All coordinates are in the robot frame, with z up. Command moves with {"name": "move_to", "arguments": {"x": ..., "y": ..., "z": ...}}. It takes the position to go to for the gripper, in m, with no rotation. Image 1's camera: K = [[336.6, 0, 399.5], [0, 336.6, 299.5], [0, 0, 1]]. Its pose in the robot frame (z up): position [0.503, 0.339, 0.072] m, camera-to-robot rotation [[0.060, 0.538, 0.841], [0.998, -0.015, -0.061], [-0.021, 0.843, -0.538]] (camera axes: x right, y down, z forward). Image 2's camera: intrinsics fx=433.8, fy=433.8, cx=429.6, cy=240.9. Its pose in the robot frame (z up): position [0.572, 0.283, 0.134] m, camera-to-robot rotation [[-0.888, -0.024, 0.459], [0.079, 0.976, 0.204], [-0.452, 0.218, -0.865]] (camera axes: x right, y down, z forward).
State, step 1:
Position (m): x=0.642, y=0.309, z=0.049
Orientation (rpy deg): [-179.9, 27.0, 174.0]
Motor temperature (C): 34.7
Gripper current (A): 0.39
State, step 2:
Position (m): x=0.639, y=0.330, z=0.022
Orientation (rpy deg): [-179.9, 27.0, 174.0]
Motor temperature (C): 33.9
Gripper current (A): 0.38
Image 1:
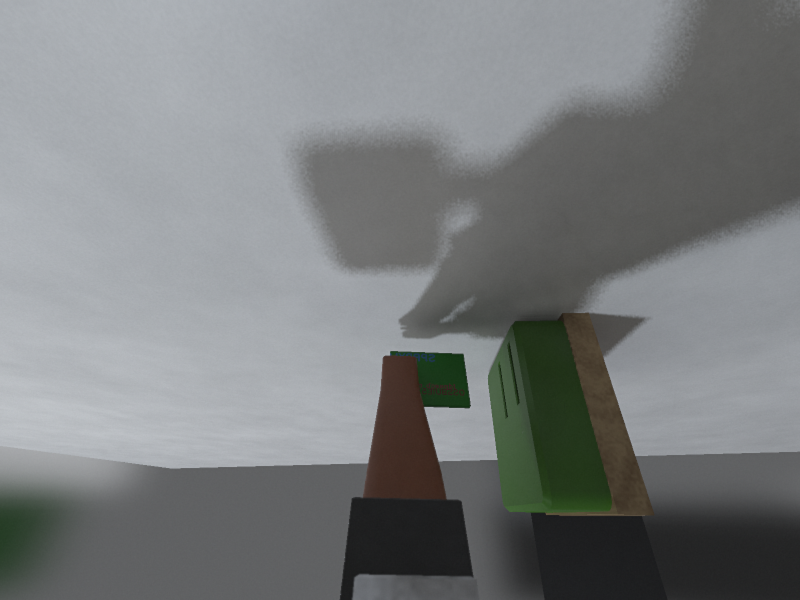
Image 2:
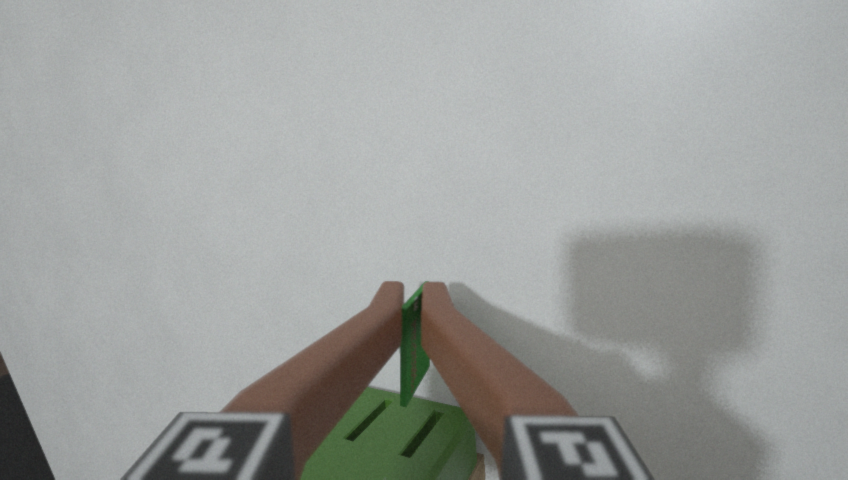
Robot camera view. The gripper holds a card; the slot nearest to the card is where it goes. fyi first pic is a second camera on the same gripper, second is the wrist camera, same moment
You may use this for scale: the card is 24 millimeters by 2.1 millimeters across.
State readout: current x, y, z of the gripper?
x=0.639, y=0.330, z=0.022
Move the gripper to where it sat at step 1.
{"name": "move_to", "arguments": {"x": 0.642, "y": 0.309, "z": 0.049}}
